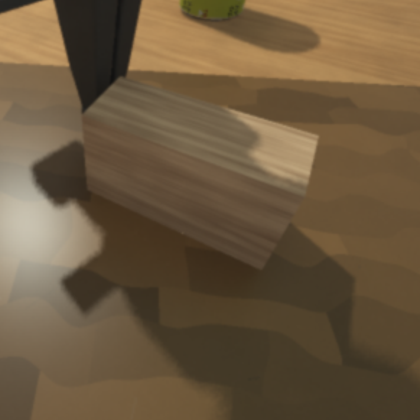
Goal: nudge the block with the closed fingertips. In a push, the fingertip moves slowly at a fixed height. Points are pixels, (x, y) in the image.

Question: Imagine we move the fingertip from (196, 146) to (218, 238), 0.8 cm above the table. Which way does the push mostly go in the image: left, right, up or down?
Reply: down

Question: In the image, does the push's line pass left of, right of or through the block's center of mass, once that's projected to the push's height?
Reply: Right of it

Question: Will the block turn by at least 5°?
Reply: Yes.
